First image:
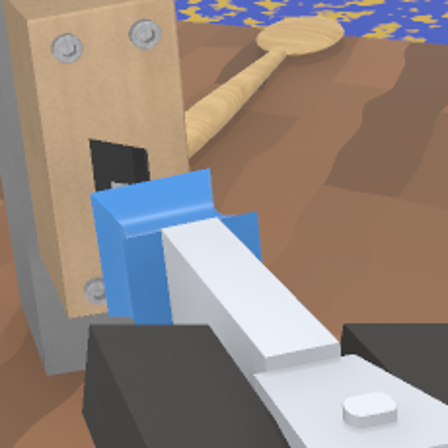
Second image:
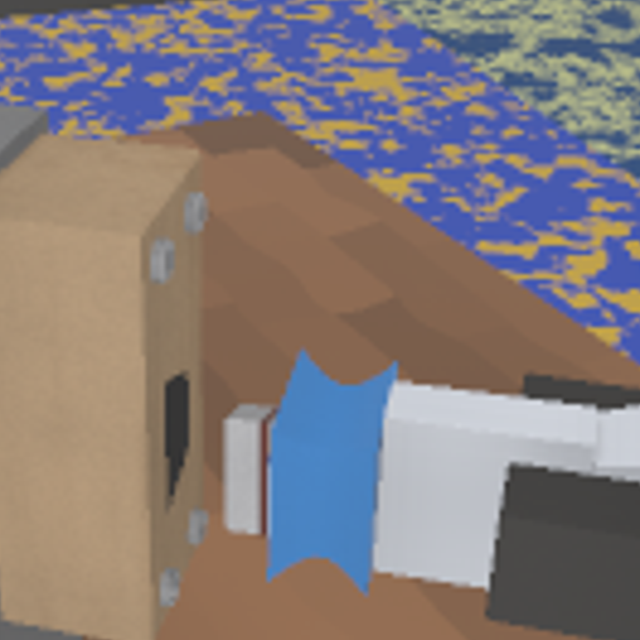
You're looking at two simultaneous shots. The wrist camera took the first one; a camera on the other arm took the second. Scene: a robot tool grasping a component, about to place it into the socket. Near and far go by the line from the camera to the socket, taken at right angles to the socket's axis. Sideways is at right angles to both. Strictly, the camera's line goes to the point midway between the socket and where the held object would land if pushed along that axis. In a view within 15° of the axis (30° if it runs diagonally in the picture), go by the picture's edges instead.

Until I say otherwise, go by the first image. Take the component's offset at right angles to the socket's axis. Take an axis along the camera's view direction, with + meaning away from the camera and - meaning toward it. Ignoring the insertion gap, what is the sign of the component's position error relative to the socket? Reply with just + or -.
+
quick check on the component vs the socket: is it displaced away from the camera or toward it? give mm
away from the camera, 2.2 mm
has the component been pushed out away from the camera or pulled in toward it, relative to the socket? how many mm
pushed out away from the camera, 2.2 mm
